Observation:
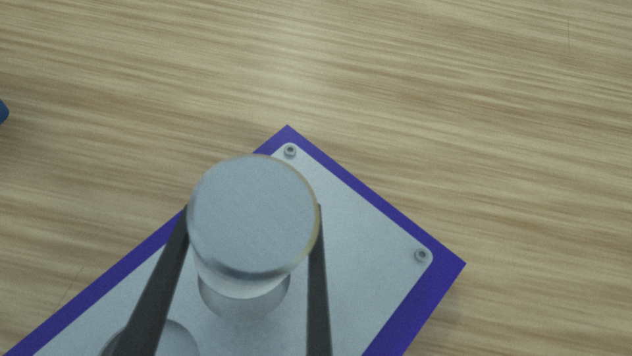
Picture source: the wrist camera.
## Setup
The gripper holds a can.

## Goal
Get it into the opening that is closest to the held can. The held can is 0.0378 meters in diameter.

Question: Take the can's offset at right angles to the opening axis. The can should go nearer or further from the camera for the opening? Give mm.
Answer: Nearer, 1.5 mm.

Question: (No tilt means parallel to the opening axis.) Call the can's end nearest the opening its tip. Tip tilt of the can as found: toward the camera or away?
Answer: As found, the tip is tilted 10° away from the camera.

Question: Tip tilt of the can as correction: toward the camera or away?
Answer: As correction, the tip should be tilted 10° toward the camera.

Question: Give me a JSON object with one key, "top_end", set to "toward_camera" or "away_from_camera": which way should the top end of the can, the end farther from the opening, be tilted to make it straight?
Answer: {"top_end": "away_from_camera"}

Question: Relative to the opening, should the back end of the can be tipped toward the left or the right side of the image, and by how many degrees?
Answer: Toward the left side, 5 degrees

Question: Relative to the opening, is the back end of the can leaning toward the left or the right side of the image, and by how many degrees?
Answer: Toward the right side, 5 degrees
